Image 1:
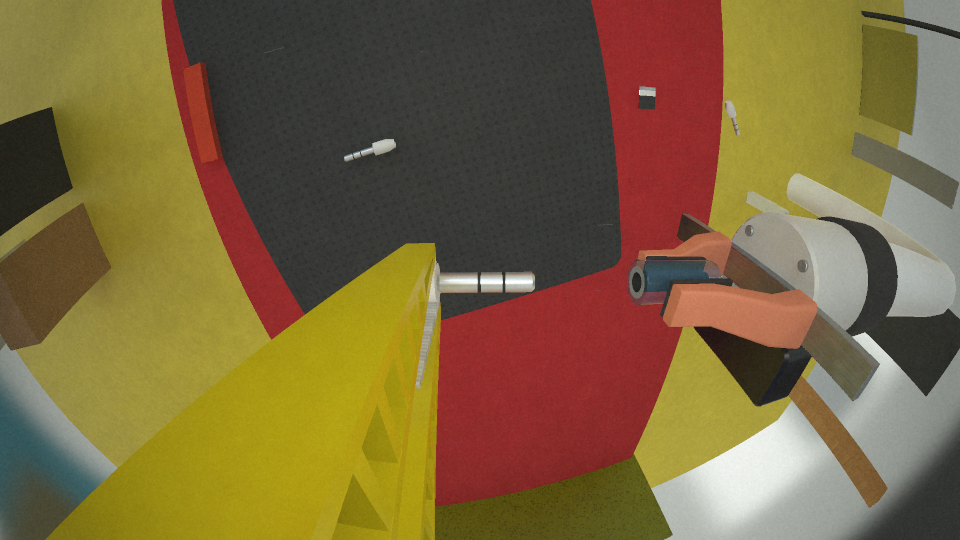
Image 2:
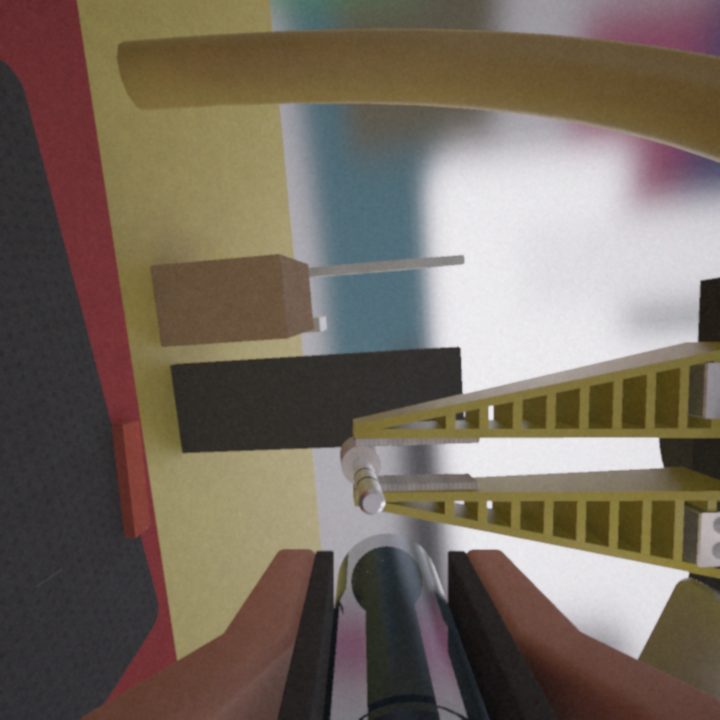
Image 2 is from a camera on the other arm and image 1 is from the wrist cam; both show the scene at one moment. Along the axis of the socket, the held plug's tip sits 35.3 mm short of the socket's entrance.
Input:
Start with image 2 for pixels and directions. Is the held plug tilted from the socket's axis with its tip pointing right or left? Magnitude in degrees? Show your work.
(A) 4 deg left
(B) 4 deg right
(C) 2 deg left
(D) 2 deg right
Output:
Tip at (372, 503)
50 mm back along its center line: (356, 448)
If it were straight, that would be at (368, 455)
The difference has a component of 10.9 px left
At about 2.83 px/mm, that's 10.9 / 2.83 = 3.9 mm
Its rear end leans asin(3.9 / 50) = 4° that way, so its tip points right
So: B
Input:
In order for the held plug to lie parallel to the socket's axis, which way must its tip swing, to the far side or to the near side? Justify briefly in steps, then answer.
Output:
Tip at (372, 503)
50 mm back along its center line: (356, 448)
If it were straight, that would be at (368, 455)
The difference has a component of 7.8 px to the near side
At about 2.83 px/mm, that's 7.8 / 2.83 = 2.8 mm
Its rear end leans asin(2.8 / 50) = 3° that way, so its tip points to the far side
So: near side
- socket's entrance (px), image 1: (636, 282)
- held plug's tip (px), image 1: (534, 281)
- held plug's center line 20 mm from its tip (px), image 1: (469, 282)
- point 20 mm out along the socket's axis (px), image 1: (581, 283)
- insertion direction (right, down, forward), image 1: [1.00, -0.01, 0.05]
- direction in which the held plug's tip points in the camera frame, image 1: [1.00, -0.01, -0.04]
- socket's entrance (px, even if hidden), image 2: (386, 582)
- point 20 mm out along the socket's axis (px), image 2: (380, 529)
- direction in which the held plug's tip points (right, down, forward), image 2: [0.08, 0.05, -1.00]
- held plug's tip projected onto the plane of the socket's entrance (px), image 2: (379, 582)
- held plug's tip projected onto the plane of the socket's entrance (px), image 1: (635, 280)
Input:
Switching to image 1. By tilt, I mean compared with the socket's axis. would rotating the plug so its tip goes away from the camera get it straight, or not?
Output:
yes
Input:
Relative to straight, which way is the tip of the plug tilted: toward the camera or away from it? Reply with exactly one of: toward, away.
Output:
toward
